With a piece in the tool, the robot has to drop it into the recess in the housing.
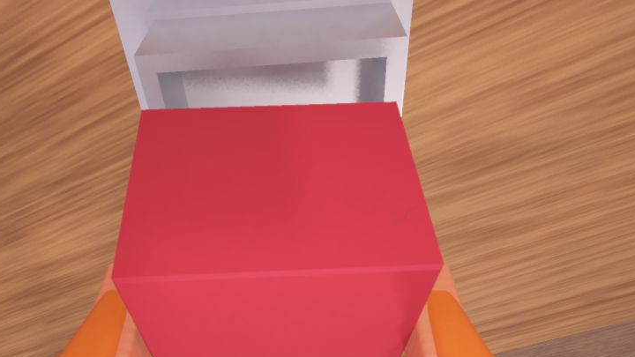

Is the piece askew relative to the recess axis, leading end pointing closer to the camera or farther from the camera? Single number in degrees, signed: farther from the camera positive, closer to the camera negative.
-11
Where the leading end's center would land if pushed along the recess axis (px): (274, 147)
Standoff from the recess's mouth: 20 mm

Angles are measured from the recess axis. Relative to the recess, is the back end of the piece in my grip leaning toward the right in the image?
Yes
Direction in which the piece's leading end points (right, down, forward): [-0.05, -0.81, 0.58]

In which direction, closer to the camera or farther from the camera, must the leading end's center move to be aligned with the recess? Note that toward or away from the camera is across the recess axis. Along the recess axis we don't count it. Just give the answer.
Farther

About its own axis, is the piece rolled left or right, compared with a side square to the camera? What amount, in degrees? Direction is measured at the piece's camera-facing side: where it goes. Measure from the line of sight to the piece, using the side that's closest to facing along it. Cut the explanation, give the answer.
Right, 1°
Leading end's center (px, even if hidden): (272, 190)
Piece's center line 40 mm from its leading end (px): (280, 341)

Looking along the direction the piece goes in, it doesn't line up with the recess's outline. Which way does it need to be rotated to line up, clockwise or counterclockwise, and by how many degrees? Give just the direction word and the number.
counterclockwise 4

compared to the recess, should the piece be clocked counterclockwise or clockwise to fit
counterclockwise
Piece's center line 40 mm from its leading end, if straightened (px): (267, 320)
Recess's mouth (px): (279, 163)
